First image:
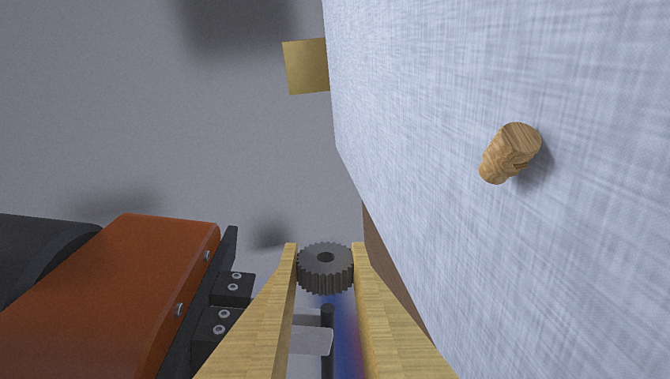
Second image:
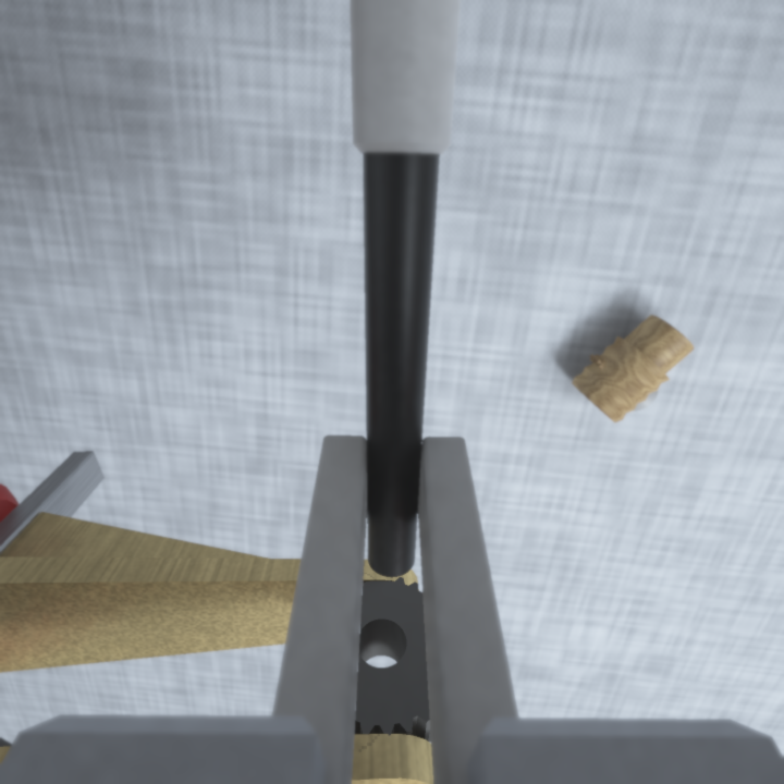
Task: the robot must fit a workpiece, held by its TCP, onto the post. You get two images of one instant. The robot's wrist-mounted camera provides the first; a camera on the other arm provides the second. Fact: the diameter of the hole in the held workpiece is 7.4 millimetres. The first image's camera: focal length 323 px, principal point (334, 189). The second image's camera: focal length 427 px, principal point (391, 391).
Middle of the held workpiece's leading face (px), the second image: (381, 641)
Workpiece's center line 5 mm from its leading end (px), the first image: (326, 266)
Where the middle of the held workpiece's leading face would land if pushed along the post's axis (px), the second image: (382, 561)
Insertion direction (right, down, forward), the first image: [-0.01, 0.93, 0.37]
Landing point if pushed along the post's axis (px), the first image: (326, 309)
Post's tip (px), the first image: (327, 307)
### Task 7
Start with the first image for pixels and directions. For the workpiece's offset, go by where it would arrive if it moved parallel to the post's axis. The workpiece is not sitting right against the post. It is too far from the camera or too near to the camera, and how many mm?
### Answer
Too near to the camera, by 1.2 mm.
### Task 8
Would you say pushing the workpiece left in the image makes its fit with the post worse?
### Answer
Yes
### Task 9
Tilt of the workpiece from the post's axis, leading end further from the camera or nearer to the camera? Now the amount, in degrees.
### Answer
0 deg
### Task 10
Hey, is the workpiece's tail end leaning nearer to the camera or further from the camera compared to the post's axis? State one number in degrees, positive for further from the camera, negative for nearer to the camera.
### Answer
0
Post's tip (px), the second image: (391, 557)
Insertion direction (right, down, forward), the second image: [0.02, -0.89, -0.46]
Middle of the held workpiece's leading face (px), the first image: (326, 276)
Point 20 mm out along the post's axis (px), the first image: (327, 268)
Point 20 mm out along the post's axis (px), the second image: (389, 649)
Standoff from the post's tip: 17.0 mm
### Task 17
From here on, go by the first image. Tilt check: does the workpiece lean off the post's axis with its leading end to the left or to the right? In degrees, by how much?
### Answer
Right, 1 deg
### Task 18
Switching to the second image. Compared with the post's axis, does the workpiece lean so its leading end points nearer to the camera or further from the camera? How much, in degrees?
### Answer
Further, 1 deg
